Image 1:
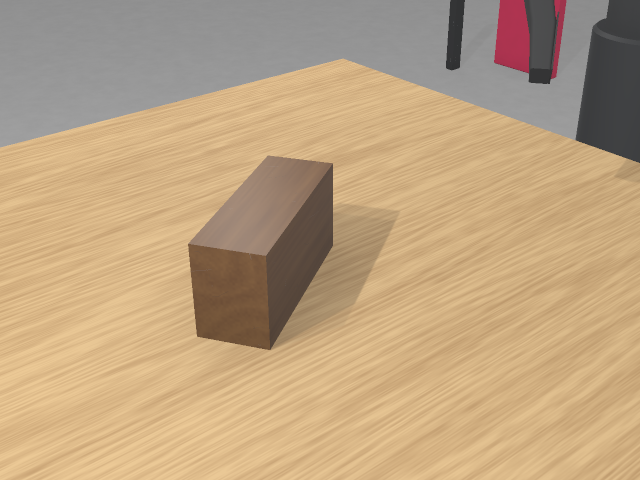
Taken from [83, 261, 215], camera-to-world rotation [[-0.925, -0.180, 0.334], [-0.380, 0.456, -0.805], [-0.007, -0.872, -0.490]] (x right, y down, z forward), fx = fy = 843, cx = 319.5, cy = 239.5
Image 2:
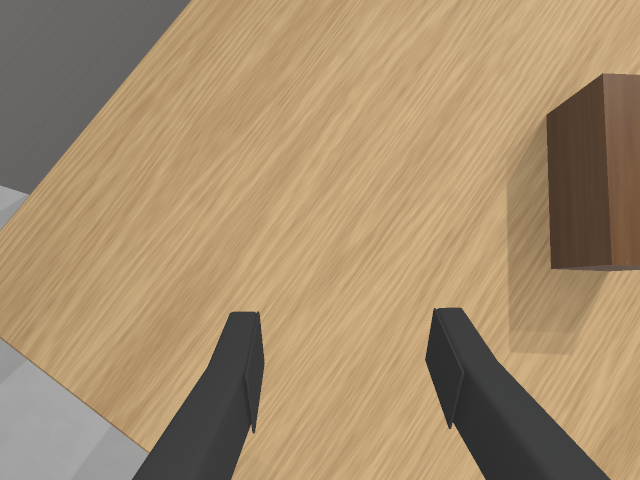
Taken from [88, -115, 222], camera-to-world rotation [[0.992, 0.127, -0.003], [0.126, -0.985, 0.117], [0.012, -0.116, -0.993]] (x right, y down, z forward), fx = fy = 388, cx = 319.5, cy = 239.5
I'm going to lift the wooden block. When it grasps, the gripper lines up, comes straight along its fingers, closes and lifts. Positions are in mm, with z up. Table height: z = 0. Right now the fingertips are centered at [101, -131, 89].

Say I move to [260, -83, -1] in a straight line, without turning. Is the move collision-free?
No.
